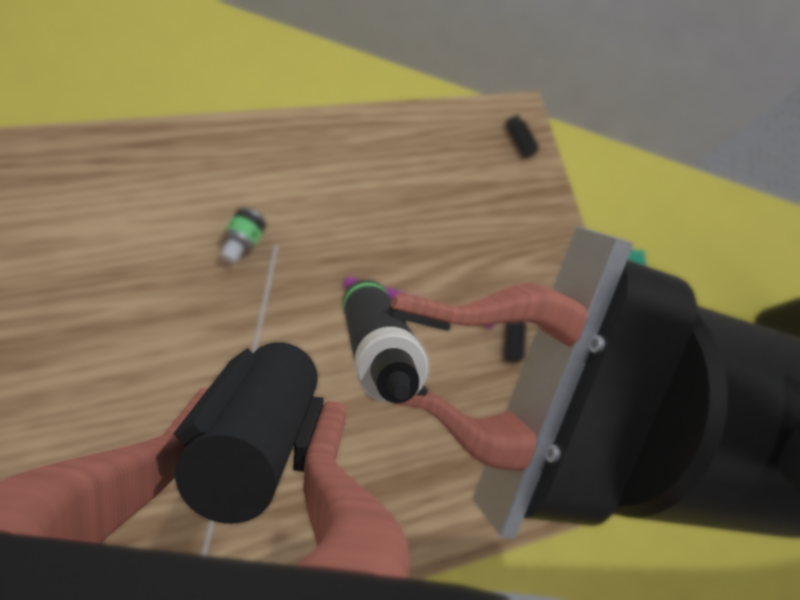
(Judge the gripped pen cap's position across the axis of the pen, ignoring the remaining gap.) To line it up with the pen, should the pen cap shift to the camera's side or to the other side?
the other side

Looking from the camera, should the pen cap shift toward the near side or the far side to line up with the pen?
Far side

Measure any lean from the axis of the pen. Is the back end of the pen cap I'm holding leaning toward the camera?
No.

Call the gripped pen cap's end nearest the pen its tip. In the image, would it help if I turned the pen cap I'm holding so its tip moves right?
No

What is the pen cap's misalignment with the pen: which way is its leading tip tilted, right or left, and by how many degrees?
Right, 10 degrees

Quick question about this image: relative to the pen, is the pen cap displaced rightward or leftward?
It's displaced leftward.

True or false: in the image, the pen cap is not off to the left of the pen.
False
